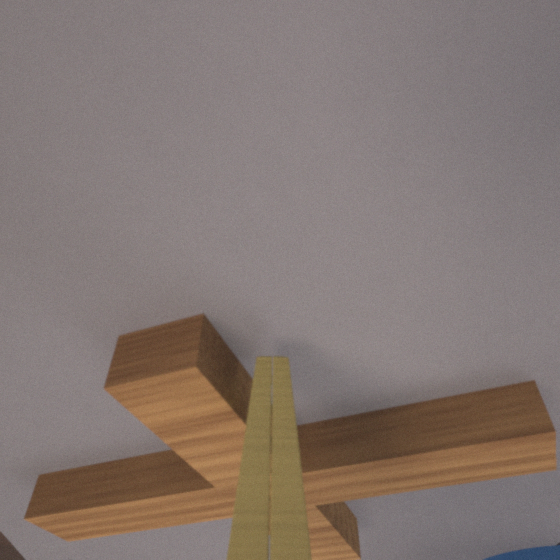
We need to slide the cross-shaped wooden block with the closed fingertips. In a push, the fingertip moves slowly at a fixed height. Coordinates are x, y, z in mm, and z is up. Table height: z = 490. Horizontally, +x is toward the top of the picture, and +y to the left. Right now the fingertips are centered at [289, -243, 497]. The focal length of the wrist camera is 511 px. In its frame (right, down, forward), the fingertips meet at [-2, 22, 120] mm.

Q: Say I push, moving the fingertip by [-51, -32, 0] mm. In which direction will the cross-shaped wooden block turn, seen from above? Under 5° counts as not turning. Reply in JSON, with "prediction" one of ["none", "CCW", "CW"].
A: {"prediction": "CW"}

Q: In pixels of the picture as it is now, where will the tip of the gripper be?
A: [380, 468]

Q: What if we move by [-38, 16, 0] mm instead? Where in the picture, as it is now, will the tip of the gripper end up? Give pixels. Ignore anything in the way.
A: [218, 449]

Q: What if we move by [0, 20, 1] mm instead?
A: [187, 377]
